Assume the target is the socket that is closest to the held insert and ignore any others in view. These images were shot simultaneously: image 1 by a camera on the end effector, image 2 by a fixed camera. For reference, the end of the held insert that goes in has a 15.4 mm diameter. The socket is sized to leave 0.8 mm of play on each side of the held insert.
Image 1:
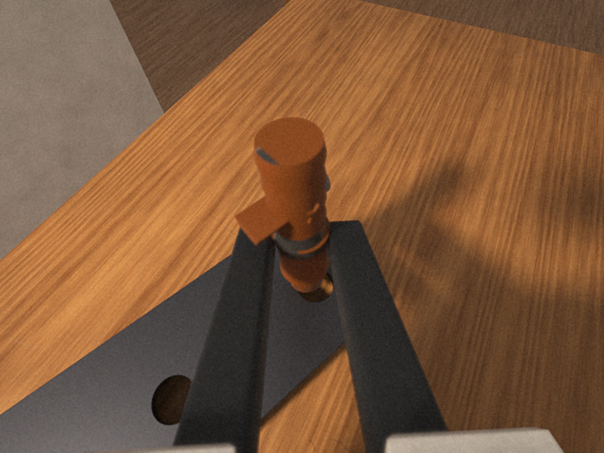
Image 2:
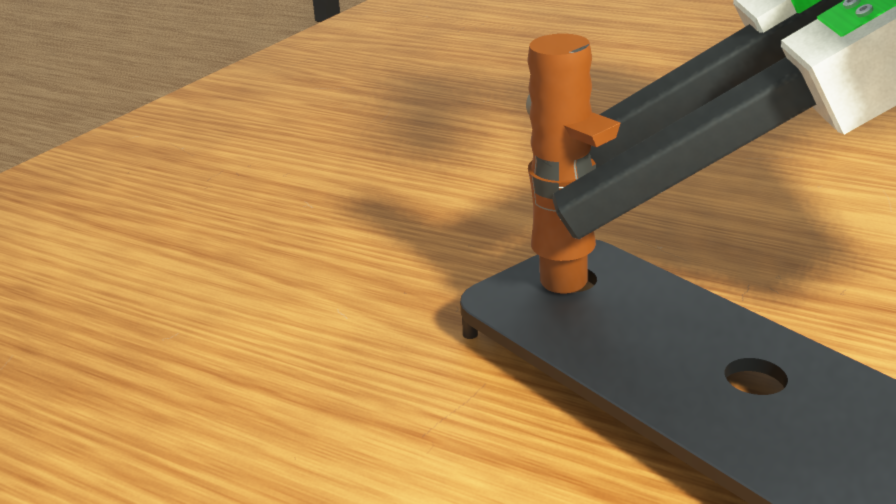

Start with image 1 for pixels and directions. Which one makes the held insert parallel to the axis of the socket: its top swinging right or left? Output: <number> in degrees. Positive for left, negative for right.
-2
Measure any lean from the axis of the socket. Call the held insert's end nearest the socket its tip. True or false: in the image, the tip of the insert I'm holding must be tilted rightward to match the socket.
False
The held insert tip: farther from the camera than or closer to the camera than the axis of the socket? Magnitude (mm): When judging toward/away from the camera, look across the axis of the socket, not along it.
farther, 2.8 mm
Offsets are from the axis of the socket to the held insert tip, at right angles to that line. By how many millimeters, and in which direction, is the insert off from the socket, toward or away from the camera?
2.8 mm away from the camera
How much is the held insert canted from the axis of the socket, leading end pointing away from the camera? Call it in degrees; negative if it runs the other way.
-2
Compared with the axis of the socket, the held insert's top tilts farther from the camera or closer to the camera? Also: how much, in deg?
farther, 2 degrees
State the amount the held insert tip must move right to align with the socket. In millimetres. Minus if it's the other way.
3.9
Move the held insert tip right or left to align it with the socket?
right
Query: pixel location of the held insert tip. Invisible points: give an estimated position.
(306, 277)
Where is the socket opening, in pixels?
(314, 284)
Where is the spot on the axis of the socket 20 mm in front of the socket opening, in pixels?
(315, 266)
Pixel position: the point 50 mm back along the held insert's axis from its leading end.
(298, 213)
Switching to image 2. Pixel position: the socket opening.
(571, 278)
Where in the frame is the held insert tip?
(563, 280)
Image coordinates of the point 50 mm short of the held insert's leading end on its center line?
(561, 141)
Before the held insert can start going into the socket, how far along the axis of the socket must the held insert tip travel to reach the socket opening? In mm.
1.8 mm
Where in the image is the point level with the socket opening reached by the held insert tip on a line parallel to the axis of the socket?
(563, 285)
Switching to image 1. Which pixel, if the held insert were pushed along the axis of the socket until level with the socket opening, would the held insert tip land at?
(306, 278)
